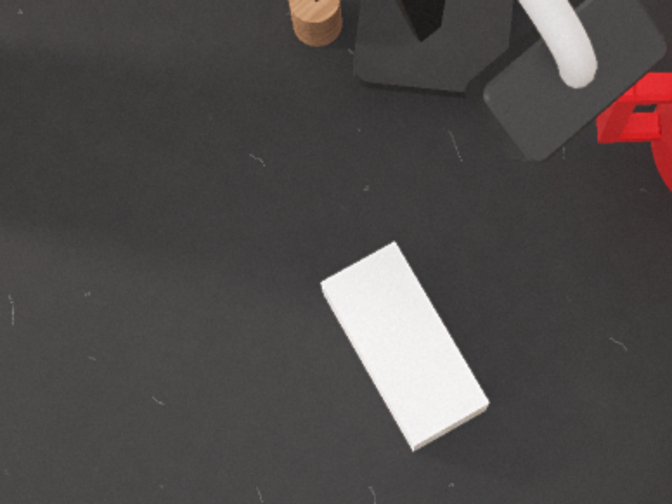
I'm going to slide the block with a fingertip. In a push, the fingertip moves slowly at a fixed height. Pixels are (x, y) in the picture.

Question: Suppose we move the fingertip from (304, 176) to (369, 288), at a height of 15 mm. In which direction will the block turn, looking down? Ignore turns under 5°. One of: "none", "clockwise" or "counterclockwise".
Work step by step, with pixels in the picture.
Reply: In the picture, it goes mostly down.
The center of mass is at (404, 347).
The push's line passes through the center of mass.
Pushing down, through the center of mass, slides it with almost no turn.
Answer: none
